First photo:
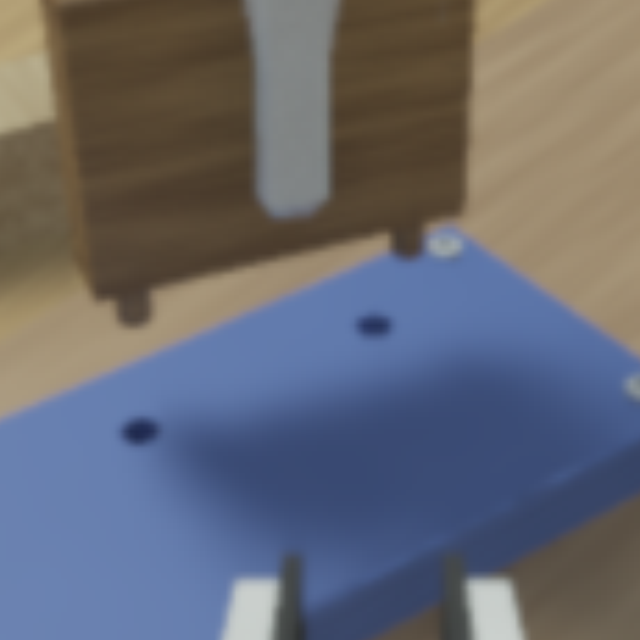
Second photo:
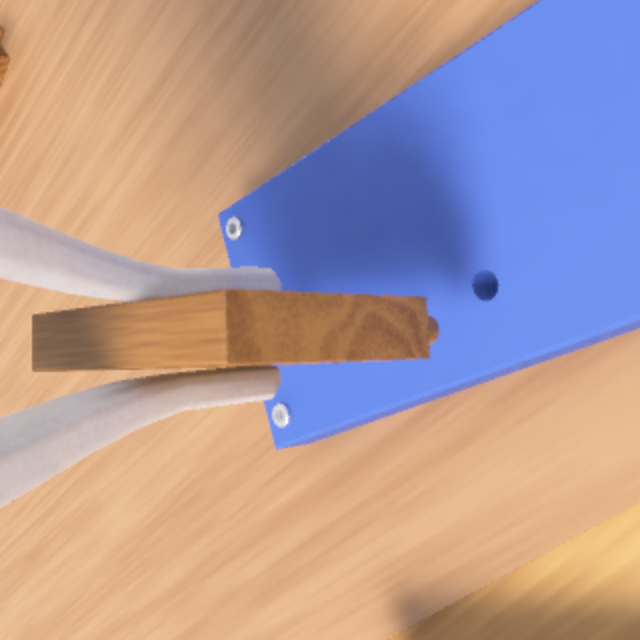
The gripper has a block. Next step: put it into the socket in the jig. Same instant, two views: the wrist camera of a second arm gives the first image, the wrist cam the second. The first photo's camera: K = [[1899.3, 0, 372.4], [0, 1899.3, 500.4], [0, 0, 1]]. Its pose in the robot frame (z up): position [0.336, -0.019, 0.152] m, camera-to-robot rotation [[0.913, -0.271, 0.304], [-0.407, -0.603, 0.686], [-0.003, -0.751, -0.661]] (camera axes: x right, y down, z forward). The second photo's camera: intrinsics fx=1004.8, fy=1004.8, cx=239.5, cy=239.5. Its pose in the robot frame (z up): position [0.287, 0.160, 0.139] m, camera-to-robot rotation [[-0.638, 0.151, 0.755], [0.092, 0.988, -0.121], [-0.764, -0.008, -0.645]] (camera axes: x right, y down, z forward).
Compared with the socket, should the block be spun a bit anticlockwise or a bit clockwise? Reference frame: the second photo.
anticlockwise
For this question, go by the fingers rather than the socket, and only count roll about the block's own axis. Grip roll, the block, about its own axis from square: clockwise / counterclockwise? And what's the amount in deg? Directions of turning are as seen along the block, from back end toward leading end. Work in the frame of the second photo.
Counterclockwise, 7 degrees
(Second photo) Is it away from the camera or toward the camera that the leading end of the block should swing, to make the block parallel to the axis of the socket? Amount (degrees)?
Toward, 1 degree
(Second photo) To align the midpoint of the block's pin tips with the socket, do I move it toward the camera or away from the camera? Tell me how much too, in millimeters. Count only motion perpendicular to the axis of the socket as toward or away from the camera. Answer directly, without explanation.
Toward, 2.8 mm
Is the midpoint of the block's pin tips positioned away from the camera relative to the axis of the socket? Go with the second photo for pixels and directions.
Yes
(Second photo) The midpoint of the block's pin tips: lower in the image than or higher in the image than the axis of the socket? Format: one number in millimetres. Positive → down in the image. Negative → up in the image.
1.8
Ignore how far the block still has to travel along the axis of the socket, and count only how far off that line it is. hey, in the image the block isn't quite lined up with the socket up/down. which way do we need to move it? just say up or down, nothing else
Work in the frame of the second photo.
up
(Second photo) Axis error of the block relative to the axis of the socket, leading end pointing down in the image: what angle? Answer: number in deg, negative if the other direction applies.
3
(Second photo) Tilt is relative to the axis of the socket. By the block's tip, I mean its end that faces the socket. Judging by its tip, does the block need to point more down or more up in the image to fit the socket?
up
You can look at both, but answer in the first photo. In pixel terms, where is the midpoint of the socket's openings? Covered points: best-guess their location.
[261, 377]
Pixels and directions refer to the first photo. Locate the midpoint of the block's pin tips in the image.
[274, 285]
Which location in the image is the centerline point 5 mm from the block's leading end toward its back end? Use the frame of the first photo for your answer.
[272, 252]
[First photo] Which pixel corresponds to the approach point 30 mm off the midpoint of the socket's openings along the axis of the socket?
[249, 163]
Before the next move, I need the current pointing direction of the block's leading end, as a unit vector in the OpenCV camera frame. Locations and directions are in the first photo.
[-0.01, 0.71, 0.70]
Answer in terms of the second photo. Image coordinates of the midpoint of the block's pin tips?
[345, 335]
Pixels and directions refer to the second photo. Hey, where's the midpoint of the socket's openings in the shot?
[405, 320]
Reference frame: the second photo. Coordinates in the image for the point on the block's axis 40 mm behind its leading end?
[142, 335]
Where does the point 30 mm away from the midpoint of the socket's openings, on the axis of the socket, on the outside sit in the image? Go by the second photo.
[271, 329]
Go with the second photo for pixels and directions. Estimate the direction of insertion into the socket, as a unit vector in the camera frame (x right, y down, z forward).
[0.76, 0.01, 0.64]
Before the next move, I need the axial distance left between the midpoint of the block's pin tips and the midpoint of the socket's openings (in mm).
11.6 mm
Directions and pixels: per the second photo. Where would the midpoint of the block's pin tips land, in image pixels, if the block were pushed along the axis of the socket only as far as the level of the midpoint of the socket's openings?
[393, 332]
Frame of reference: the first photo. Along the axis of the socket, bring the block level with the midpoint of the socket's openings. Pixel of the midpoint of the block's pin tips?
[277, 363]
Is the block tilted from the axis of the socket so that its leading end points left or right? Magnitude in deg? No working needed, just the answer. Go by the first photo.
0 degrees
